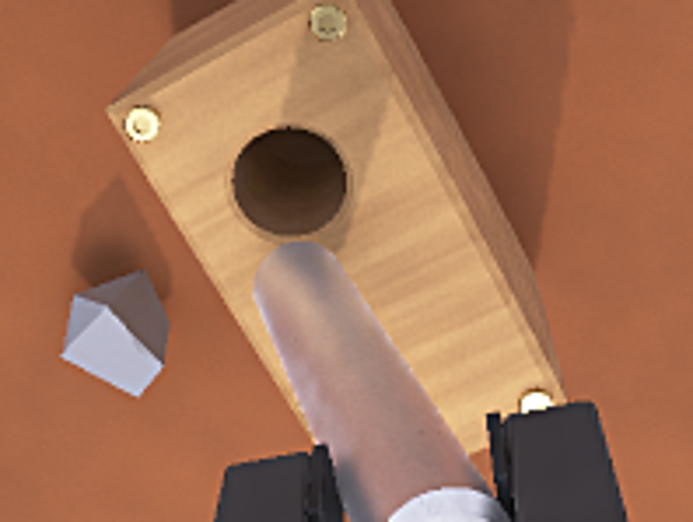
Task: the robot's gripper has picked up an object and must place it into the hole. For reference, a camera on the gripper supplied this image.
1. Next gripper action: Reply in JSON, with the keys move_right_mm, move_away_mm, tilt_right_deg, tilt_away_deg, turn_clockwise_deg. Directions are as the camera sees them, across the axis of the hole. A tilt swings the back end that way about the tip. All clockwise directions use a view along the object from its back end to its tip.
{"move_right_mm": -5.5, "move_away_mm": -14.8, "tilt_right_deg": -13, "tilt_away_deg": 6, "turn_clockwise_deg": 0}
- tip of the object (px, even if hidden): (297, 282)
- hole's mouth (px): (288, 184)
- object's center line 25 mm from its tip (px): (324, 332)
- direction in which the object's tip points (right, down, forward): [-0.20, -0.45, 0.87]
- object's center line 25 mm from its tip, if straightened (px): (285, 340)
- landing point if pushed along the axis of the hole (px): (300, 266)
